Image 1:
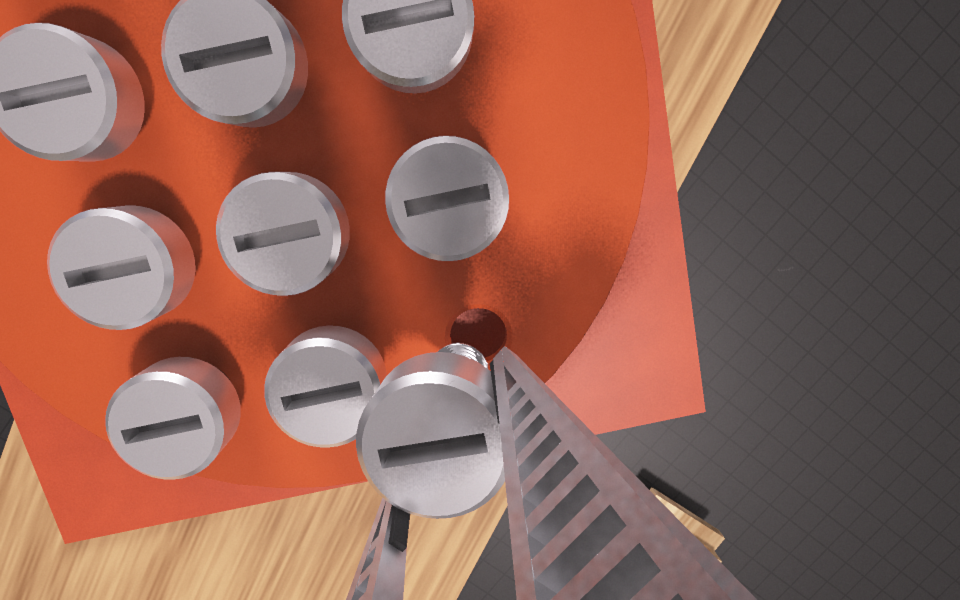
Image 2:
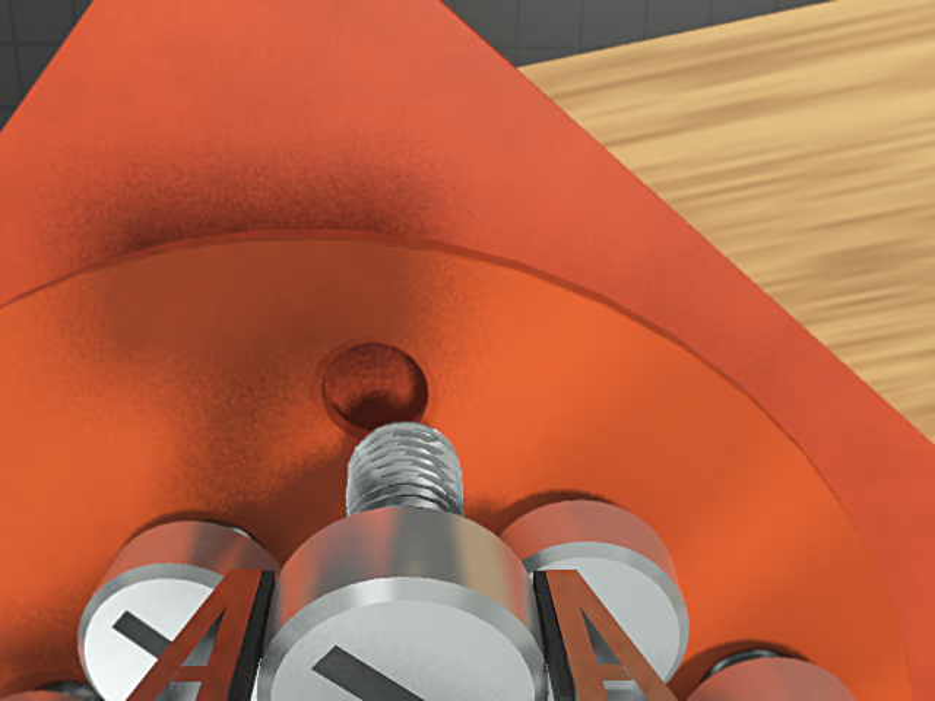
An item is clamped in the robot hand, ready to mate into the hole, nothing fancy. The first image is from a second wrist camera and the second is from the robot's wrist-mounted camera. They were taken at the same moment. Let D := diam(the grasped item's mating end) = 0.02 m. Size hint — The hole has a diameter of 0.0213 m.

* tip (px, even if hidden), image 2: (405, 468)
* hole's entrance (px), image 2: (373, 397)
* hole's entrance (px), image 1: (478, 337)
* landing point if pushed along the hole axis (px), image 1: (459, 348)
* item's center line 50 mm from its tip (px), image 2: (403, 663)

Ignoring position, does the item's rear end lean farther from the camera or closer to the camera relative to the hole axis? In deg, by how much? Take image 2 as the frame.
farther, 5°

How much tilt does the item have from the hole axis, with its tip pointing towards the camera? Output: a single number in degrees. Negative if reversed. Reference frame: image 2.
+5
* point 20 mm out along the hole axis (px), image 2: (362, 439)
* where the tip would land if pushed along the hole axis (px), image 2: (414, 412)

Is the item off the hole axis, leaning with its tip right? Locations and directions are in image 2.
no
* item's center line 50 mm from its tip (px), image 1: (437, 436)

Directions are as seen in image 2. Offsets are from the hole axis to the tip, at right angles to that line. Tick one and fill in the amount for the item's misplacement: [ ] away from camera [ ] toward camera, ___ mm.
Away from camera, 2 mm

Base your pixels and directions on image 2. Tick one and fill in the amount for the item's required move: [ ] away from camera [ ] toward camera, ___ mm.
Toward camera, 2 mm
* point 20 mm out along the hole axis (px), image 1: (480, 353)
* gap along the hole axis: 25 mm
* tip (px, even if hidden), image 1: (459, 370)

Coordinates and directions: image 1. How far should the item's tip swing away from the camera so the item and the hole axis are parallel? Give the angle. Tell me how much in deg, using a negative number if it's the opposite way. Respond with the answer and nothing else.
-1

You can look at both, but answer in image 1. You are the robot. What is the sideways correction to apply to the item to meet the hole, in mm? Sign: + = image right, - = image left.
+8 mm
